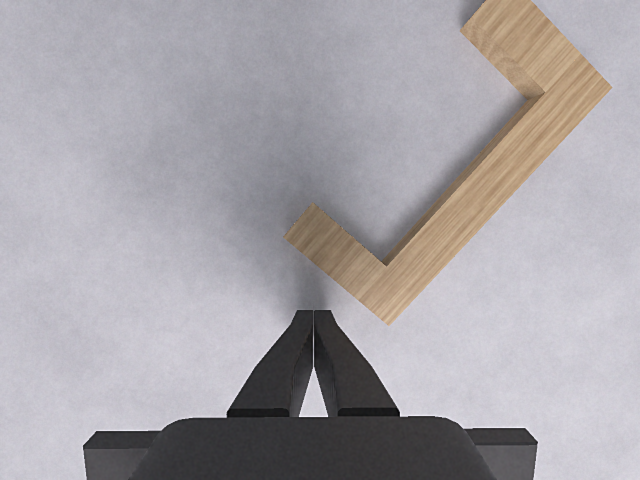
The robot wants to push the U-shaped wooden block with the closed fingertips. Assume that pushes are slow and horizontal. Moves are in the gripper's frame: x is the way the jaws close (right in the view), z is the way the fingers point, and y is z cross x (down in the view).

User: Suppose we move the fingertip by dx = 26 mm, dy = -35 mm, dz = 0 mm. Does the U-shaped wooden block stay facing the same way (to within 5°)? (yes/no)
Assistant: yes
